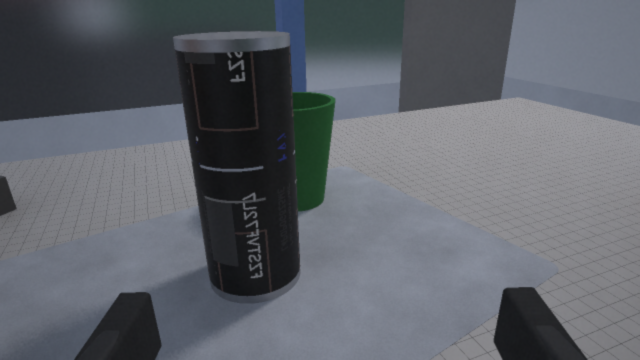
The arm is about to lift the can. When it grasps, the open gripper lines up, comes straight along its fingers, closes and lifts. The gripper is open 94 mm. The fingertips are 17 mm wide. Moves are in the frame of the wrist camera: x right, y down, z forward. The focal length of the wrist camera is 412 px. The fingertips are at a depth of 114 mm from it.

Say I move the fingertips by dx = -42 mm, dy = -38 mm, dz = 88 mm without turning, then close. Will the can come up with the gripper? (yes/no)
no

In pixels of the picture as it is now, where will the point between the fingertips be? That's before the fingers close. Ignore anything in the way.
(238, 179)

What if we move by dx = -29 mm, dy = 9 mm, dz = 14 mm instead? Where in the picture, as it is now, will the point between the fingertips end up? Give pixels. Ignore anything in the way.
(233, 329)

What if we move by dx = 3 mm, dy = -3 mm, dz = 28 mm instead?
(334, 282)

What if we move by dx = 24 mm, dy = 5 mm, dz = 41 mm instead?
(389, 293)

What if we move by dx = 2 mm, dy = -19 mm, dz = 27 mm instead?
(330, 235)

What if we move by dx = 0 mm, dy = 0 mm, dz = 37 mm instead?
(324, 283)

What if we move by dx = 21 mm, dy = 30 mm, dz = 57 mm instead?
(374, 343)

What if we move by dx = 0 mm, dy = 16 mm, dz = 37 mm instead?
(324, 328)
